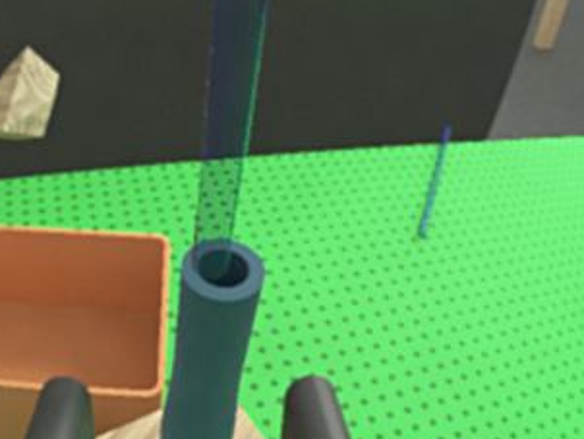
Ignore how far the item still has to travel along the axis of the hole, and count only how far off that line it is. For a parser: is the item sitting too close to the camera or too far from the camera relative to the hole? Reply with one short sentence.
It is too close to the camera.
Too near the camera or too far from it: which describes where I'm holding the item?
Too near the camera.
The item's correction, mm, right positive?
2.5 mm
